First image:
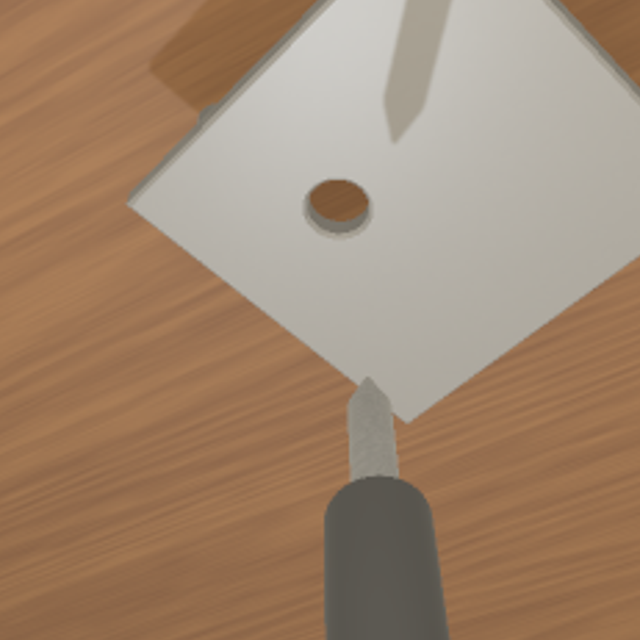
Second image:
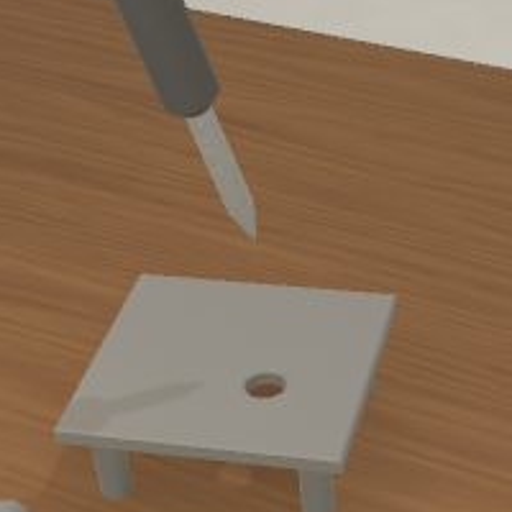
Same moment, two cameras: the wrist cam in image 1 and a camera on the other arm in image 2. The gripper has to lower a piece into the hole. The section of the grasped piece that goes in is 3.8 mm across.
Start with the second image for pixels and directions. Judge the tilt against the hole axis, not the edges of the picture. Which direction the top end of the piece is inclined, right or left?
It is inclined to the left.
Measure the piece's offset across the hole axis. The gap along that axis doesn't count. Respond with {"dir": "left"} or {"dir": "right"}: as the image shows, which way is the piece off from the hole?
{"dir": "right"}
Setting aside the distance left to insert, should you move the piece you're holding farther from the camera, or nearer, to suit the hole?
Nearer
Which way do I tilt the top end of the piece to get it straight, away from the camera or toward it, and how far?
Away from the camera, 3 degrees
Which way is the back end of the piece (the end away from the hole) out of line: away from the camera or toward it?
Toward it
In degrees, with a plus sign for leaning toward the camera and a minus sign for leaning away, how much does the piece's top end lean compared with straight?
+3°
